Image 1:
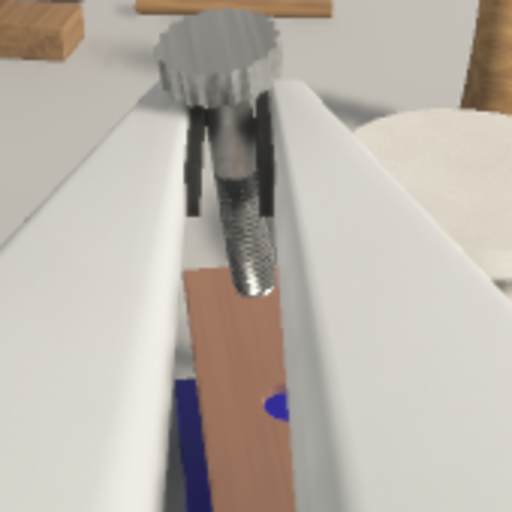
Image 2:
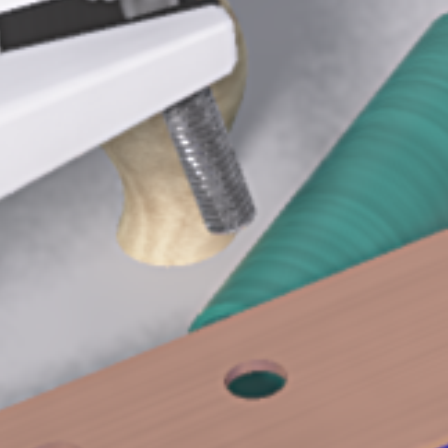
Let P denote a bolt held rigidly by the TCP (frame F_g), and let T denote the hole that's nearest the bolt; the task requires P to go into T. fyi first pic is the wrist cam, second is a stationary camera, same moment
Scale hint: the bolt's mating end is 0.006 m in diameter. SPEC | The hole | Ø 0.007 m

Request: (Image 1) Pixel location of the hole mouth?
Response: (288, 401)

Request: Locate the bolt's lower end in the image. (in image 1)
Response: (254, 282)

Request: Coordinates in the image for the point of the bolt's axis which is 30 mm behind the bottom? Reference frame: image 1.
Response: (225, 96)

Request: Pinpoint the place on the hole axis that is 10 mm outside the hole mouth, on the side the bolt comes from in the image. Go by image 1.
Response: (289, 340)

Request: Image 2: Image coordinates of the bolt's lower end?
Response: (231, 220)

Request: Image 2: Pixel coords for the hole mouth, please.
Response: (255, 379)

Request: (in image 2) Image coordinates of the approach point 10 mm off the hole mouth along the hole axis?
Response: (247, 307)

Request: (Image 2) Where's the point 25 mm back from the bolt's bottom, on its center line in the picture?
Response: (159, 29)

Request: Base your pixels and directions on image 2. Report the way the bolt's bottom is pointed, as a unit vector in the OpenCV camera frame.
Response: [0.29, 0.81, 0.52]

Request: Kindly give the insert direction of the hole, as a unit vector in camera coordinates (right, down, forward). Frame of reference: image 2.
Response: [0.08, 0.81, 0.58]

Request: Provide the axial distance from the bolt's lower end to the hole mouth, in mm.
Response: 18 mm

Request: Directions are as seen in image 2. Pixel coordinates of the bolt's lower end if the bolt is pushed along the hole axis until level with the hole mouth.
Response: (247, 353)

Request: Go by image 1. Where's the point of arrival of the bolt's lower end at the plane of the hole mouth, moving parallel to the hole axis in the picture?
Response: (253, 397)

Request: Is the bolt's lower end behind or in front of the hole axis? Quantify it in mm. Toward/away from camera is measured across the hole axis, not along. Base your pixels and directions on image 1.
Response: Behind, 1 mm

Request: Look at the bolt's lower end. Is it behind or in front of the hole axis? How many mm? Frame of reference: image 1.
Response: Behind, 1 mm

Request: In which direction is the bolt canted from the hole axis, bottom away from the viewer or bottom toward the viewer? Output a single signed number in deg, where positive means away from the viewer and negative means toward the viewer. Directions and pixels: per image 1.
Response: 11

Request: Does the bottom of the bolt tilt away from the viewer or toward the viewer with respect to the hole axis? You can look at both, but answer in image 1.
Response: Away

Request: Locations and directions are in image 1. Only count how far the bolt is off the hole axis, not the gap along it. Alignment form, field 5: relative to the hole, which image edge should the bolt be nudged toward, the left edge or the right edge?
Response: Right edge

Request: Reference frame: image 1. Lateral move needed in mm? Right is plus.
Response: 5 mm

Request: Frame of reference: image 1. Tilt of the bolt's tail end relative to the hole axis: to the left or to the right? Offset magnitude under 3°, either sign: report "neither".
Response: Left

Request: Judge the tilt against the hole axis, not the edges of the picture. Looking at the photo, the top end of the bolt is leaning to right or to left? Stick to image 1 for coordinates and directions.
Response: left
